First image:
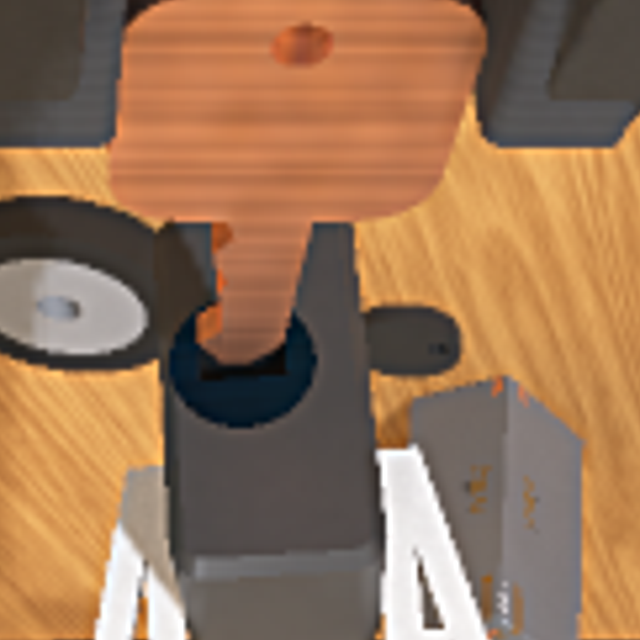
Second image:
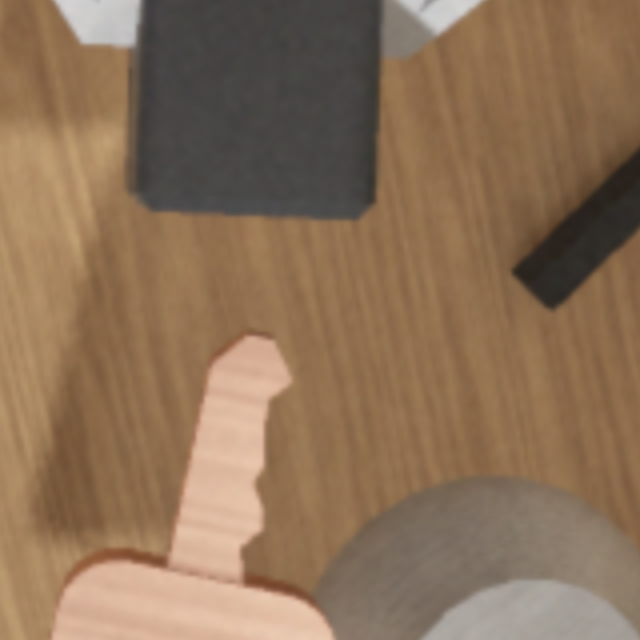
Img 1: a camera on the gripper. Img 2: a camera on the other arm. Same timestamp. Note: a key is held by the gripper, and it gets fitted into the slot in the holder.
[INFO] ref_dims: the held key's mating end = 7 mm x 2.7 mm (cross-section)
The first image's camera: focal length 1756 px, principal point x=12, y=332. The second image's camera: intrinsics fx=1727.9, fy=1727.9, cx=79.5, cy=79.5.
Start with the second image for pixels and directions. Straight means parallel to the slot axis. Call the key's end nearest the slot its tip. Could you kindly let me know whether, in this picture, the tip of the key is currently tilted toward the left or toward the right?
The tip is tilted toward the right.

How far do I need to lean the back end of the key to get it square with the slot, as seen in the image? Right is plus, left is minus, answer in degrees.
9.9°

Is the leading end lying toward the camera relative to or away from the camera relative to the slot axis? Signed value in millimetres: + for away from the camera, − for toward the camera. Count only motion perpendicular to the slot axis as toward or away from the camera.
-3.6

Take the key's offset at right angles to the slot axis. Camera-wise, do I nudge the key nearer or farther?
farther

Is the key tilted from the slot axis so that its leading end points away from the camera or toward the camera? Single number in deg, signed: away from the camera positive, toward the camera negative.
-4.9

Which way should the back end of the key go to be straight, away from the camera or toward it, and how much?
Toward the camera, 4.9 degrees.
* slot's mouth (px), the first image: x=241, y=360
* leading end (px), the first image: x=234, y=349
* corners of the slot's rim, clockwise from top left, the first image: x=197, y=346, x=284, y=340, x=287, y=374, x=199, y=381
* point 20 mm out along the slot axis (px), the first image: x=229, y=251
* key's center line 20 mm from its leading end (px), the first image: x=263, y=203
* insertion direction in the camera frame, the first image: [0.16, 0.44, 0.88]
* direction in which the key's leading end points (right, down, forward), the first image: [0.00, 0.54, 0.84]
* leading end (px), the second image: x=259, y=334
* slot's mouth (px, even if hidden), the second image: x=255, y=211
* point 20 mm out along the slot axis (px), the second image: x=246, y=448
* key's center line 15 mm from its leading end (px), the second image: x=221, y=509
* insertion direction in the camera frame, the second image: [0.05, -1.00, 0.05]
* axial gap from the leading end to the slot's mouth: 10.0 mm
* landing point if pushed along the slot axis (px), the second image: x=264, y=213
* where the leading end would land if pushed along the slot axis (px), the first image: x=240, y=398

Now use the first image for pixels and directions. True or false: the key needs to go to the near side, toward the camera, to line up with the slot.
False

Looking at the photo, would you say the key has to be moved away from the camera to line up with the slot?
Yes

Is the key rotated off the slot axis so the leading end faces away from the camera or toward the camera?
toward
